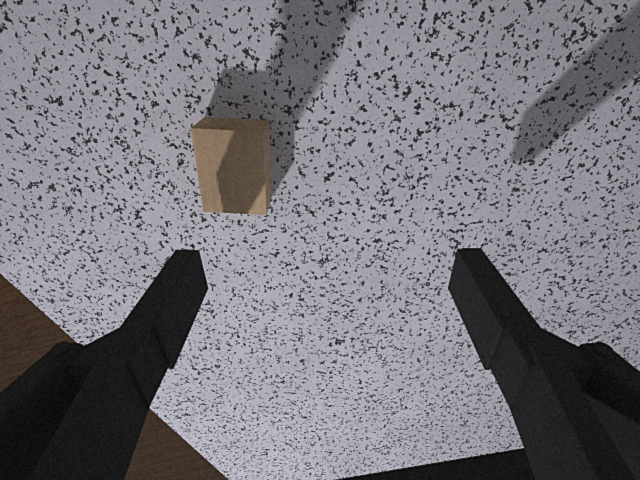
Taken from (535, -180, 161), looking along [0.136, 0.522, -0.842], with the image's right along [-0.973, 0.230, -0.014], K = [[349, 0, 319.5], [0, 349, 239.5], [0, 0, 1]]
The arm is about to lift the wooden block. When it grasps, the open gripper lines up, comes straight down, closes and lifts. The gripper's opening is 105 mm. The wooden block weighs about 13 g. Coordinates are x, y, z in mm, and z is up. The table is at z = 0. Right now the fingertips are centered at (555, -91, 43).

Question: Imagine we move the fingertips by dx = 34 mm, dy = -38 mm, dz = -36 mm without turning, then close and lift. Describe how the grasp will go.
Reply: It's held firmly, and lifts cleanly.
